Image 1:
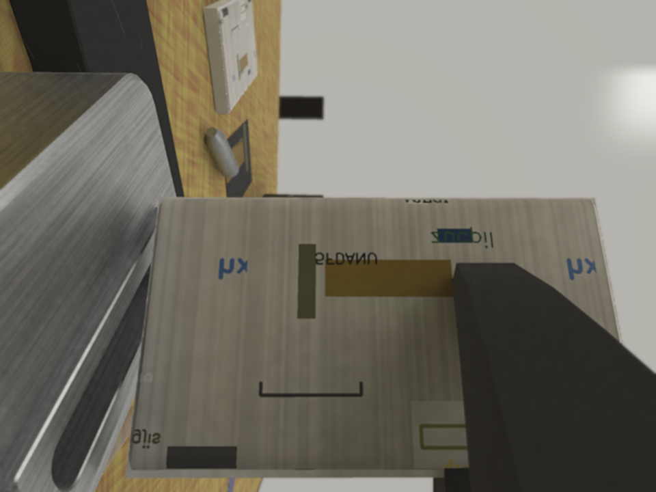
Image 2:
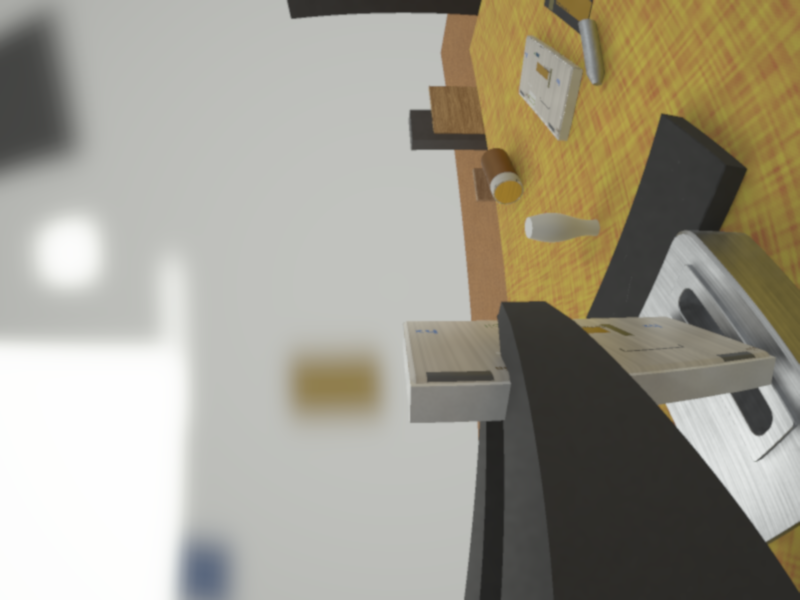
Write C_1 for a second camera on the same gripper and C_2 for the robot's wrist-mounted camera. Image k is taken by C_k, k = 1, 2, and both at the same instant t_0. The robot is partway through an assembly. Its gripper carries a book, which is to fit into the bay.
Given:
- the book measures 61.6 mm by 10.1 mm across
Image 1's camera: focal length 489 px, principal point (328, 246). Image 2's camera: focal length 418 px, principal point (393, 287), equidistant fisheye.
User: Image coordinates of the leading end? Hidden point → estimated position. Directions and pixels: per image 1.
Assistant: (150, 325)
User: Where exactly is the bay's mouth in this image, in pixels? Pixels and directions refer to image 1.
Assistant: (127, 341)
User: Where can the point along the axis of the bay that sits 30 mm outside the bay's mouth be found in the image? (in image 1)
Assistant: (264, 345)
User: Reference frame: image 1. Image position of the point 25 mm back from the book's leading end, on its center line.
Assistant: (261, 325)
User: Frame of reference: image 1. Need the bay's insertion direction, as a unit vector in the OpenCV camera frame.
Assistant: [-1.00, -0.02, 0.04]
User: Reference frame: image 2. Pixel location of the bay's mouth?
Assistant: (722, 356)
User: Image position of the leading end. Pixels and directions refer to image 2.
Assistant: (709, 345)
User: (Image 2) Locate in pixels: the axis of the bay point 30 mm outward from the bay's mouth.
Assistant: (659, 367)
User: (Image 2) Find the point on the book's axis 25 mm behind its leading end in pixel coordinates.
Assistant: (655, 350)
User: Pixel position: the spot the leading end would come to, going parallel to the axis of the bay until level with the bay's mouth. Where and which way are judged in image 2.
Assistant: (716, 344)
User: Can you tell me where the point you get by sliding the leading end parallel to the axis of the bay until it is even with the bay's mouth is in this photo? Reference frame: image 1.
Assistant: (135, 325)
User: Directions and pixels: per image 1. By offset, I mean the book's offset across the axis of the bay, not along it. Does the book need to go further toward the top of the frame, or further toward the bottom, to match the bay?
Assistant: Further toward the bottom
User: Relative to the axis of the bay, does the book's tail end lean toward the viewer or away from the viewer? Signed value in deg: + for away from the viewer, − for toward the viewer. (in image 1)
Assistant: +2
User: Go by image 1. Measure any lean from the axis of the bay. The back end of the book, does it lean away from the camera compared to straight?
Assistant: Yes
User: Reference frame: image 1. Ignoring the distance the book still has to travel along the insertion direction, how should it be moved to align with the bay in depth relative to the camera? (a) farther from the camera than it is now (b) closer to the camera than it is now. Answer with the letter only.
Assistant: b
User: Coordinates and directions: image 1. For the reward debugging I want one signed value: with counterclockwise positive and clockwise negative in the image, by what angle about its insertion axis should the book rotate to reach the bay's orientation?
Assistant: -33°
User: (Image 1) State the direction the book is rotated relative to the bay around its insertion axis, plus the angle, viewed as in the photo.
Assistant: counterclockwise, 33°
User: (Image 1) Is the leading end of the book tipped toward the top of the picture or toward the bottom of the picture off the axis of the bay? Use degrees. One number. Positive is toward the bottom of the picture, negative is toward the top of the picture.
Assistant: +2
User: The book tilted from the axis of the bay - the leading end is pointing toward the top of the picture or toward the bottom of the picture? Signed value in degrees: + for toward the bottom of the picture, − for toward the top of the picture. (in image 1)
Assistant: +2
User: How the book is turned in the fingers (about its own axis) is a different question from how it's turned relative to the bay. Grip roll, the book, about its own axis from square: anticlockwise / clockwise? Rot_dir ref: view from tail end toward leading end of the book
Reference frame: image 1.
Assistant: Anticlockwise
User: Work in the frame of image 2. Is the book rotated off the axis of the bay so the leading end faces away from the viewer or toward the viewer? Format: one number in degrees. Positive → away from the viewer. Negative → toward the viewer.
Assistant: -1
